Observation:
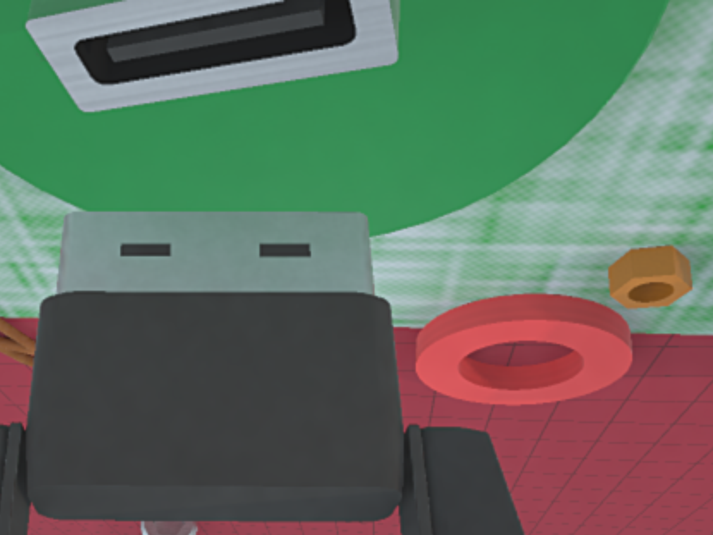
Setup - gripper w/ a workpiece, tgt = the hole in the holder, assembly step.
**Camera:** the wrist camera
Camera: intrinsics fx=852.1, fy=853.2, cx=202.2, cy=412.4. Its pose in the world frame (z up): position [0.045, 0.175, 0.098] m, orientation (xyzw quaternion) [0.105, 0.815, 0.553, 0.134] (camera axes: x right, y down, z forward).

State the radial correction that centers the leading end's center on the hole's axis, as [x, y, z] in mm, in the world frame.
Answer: [1.9, -3.4, 0.0]
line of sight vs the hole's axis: 46°
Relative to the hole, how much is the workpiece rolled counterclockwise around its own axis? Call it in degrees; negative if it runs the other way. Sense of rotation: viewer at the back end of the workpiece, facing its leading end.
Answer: -18
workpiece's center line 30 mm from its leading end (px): [214, 482]
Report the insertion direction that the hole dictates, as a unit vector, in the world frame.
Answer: [0.00, 0.00, -1.00]
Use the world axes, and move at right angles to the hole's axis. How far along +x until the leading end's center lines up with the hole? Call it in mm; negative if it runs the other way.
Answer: 1.9
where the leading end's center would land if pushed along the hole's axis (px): [234, 60]
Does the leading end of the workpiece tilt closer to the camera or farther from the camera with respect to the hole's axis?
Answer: farther
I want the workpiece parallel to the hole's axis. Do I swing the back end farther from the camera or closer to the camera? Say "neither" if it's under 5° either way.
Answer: farther
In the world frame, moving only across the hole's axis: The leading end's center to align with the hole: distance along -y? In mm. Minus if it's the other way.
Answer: 3.4
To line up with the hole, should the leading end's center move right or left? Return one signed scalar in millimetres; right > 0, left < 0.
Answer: -3.1
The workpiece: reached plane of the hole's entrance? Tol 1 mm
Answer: no
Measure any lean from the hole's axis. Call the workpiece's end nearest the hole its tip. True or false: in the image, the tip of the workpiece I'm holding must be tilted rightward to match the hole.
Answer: True
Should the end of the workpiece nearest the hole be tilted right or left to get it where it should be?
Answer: right
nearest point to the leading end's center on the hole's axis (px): [189, 216]
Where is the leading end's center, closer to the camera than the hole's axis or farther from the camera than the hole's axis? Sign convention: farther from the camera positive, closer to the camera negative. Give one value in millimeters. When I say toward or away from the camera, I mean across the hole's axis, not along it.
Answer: 2.4
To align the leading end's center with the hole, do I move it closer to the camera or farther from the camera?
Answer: closer
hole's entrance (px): [210, 42]
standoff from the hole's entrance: 24.3 mm
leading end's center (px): [215, 231]
